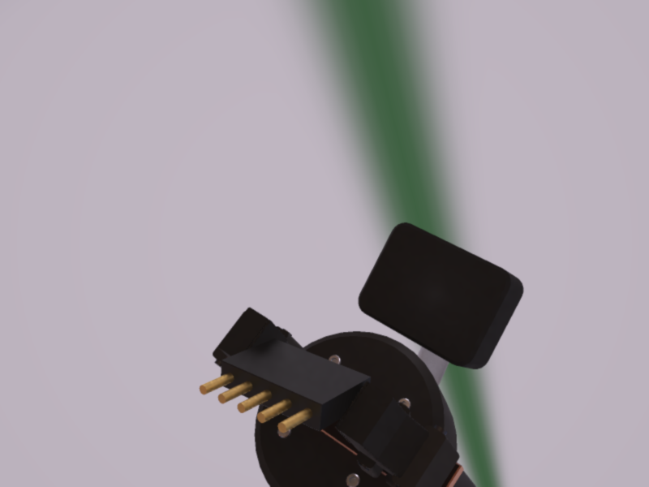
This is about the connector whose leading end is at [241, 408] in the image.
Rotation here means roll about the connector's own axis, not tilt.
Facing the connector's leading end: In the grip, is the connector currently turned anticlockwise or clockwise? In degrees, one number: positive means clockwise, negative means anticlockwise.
-10

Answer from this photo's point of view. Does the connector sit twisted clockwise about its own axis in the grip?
no

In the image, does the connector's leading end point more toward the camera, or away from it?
toward
